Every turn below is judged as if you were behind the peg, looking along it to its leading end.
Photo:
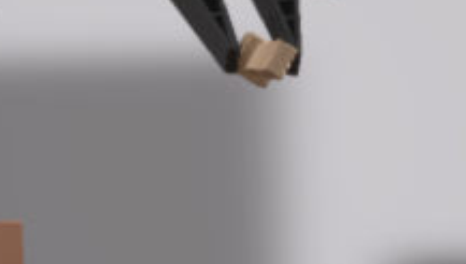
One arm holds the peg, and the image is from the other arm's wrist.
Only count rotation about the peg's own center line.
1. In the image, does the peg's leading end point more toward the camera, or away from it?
toward
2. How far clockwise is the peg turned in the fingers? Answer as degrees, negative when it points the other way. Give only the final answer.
-29
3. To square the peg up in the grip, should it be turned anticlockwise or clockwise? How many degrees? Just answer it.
29 degrees clockwise
